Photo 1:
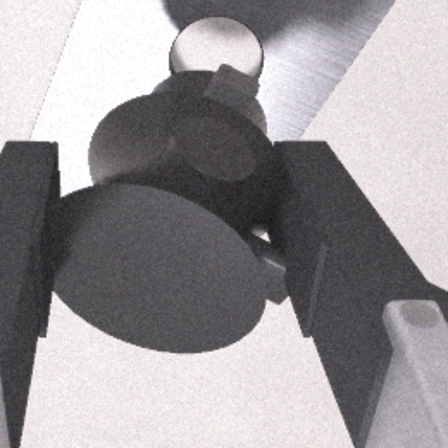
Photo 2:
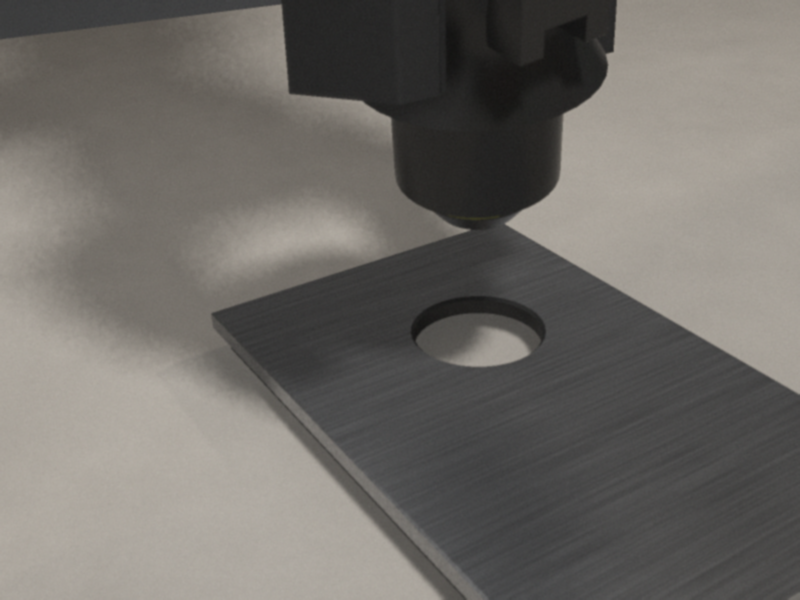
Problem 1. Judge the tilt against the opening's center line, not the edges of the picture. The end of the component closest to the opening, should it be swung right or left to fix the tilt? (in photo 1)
It should be swung left.

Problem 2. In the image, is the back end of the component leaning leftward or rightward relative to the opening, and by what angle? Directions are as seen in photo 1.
Leftward, 9°

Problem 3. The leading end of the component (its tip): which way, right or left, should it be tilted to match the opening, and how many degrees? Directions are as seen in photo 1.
Left, 9°

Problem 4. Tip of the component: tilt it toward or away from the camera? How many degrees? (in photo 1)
Away, 5°
